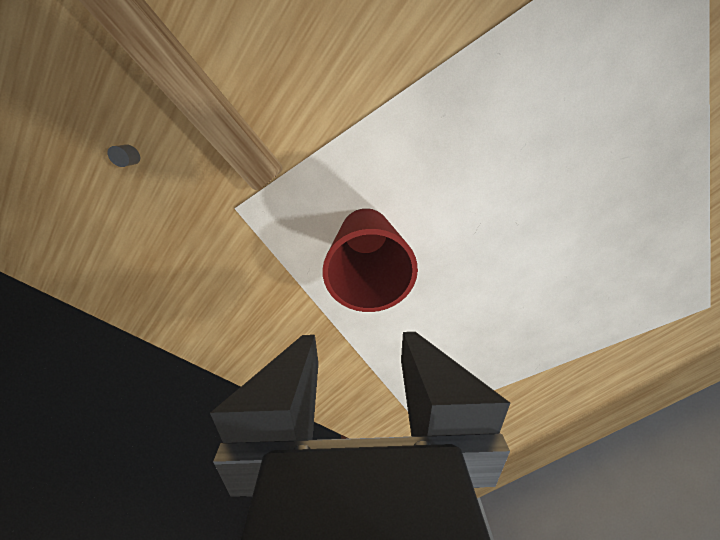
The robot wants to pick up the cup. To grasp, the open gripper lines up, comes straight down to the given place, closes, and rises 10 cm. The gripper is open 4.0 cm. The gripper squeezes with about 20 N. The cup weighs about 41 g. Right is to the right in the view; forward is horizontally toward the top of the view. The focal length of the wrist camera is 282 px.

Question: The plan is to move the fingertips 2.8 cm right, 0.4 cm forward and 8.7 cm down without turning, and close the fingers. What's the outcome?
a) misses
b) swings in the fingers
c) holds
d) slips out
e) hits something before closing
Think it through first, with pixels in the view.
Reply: Open fingertips: (367, 257) and (421, 256)
Their height above the table: 4.6 cm
Way in: clear.
The fingers overlap it by 2.8 cm from their tips.
Width at the pads: 1.1 cm
Once gripped, the pads press on it about 20° from head-on.
Weight: about 41 g
Center of mass: (367, 249), 2.7 cm horizontally from the middle of where it's gripped
The pads can hold that.
Answer: c
